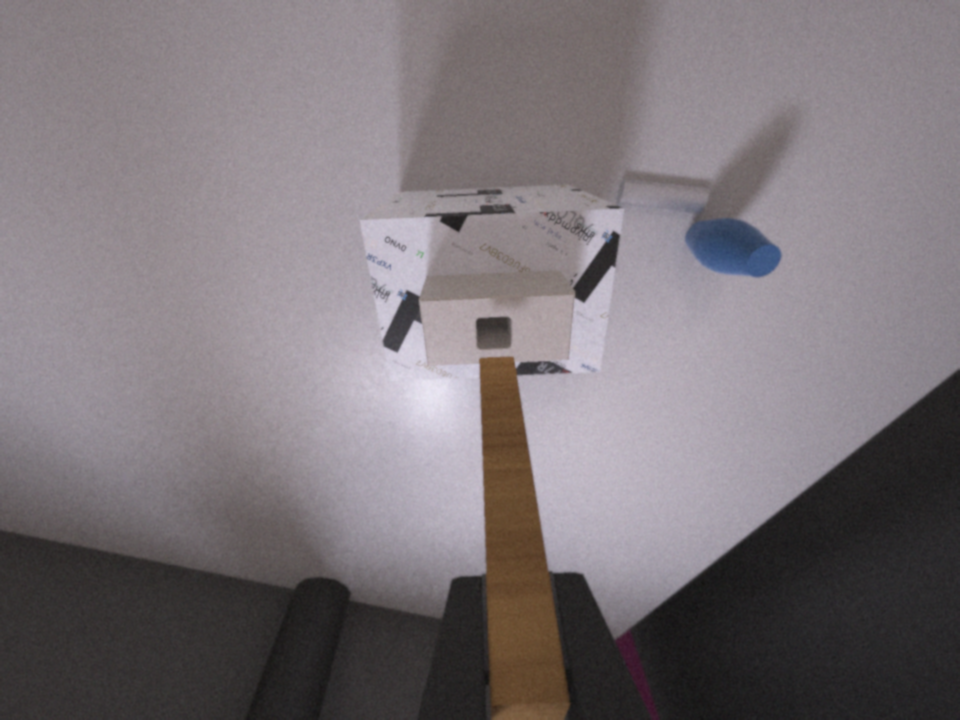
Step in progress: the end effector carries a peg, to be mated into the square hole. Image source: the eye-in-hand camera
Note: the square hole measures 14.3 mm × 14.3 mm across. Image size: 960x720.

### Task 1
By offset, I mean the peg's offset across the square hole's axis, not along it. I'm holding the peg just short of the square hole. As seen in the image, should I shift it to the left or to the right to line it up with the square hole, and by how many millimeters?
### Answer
To the right, 0.7 mm
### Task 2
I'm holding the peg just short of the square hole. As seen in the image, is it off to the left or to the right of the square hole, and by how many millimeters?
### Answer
To the left, 0.7 mm
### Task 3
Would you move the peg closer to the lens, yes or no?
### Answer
Yes
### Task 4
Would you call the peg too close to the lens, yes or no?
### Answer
No
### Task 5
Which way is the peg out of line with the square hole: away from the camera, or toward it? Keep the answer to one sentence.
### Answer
It is out of line away from the camera.
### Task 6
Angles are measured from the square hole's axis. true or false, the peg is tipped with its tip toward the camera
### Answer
true
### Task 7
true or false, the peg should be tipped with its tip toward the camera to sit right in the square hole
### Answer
false
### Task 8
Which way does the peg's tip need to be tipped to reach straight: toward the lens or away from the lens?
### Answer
Away from the lens, by 6°.
